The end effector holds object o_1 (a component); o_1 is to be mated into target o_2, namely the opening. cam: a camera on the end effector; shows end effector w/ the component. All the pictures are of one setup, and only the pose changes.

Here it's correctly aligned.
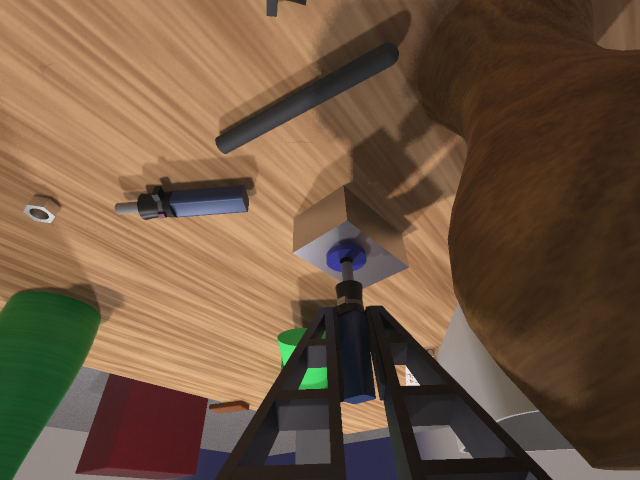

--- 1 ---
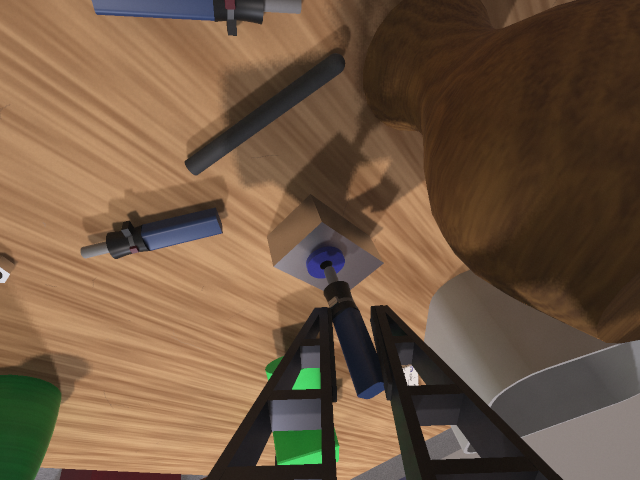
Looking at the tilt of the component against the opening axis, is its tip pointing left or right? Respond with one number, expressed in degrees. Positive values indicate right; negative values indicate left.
0
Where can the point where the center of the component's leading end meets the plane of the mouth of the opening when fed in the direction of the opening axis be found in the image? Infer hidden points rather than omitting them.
(326, 262)

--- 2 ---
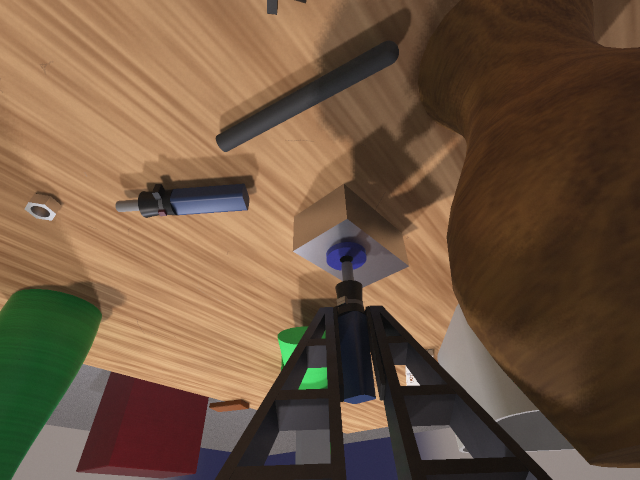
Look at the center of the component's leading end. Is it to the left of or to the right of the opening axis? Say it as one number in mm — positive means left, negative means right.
0.0
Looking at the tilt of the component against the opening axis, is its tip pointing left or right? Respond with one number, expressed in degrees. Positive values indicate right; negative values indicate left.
0
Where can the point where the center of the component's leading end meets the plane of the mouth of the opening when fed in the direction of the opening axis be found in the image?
(346, 259)
